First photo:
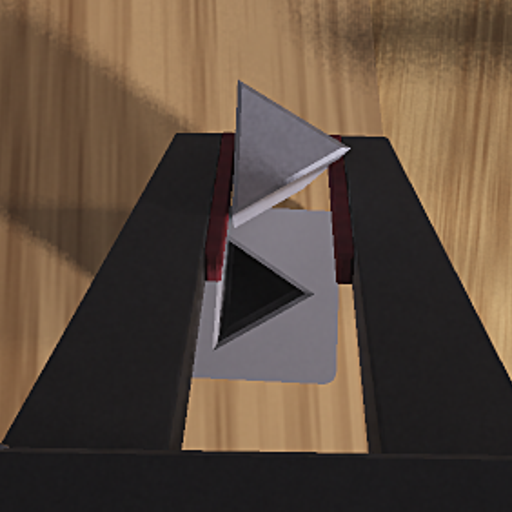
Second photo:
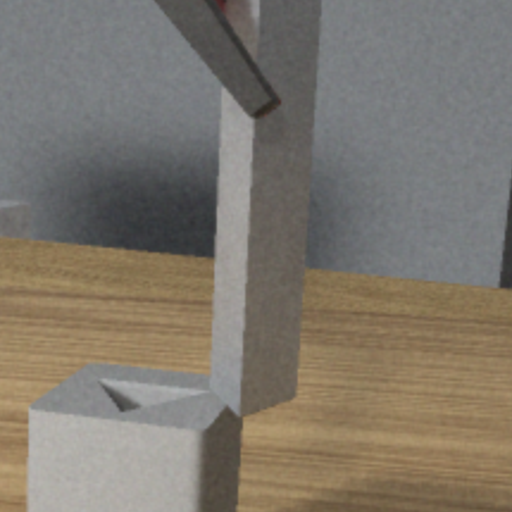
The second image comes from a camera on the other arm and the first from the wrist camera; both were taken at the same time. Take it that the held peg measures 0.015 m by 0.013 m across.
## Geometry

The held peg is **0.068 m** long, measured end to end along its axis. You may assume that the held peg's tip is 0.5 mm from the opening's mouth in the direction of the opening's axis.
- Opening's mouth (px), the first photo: (249, 290)
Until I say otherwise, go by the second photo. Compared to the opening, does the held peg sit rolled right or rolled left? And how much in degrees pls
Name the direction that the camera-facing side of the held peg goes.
Right, 2°
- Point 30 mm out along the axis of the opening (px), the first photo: (242, 301)
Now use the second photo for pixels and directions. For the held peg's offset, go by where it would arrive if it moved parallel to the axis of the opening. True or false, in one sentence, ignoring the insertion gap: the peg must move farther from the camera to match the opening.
True, it must move farther from the camera.
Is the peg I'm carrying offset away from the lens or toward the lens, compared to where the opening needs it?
It's offset toward the lens.
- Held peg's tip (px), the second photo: (248, 403)
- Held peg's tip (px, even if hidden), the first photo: (258, 188)
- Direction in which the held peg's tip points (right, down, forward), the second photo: [-0.02, 0.95, 0.30]
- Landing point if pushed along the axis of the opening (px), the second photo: (248, 406)
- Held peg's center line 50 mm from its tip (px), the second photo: (263, 100)
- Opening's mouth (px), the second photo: (142, 393)
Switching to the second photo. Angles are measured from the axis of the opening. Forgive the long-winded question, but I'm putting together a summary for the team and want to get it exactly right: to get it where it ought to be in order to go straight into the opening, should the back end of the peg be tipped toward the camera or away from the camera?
Away
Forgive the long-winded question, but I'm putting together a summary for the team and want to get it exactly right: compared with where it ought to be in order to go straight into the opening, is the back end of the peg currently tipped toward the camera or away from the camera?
Toward
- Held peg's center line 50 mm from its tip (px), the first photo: (267, 162)
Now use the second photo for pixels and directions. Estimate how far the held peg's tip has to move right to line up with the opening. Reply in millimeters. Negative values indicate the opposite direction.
-18
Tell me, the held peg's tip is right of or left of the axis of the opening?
Right
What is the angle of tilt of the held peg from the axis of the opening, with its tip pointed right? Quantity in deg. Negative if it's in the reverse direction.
1
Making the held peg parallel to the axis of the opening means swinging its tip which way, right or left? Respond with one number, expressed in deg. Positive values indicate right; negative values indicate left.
-1
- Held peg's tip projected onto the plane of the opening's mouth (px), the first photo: (258, 188)
